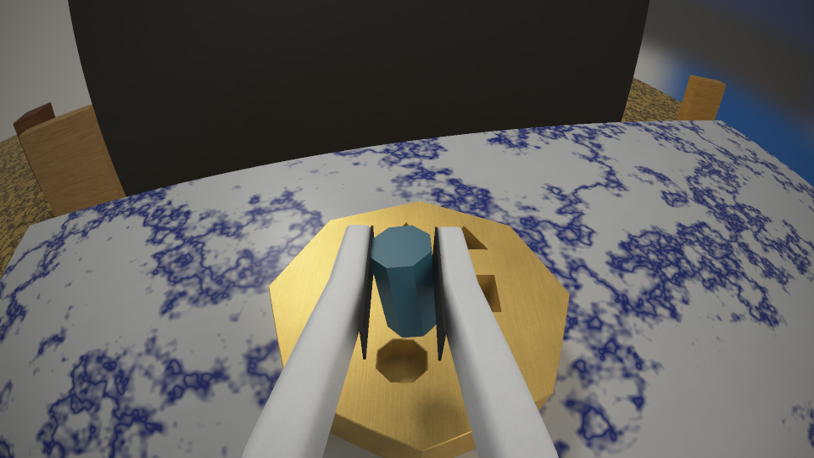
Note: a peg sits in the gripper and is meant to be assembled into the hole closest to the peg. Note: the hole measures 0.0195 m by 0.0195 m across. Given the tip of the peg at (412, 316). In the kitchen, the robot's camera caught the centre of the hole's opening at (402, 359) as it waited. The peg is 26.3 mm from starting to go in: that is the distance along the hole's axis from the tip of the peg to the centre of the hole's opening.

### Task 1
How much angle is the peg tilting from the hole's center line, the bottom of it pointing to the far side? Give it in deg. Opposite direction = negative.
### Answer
-0.4
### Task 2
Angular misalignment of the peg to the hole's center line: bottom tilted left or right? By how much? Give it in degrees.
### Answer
8.2° right
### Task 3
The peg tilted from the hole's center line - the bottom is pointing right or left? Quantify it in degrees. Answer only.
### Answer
8.2° right
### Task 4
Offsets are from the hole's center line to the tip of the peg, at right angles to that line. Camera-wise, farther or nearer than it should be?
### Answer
Farther
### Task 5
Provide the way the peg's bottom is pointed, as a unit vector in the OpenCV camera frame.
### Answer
[0.12, 0.77, 0.62]
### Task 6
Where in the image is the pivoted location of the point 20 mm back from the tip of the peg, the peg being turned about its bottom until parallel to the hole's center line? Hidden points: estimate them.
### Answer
(415, 276)
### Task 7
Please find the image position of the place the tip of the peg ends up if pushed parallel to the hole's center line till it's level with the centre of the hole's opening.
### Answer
(410, 355)
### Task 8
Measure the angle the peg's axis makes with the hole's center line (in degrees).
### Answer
8.2
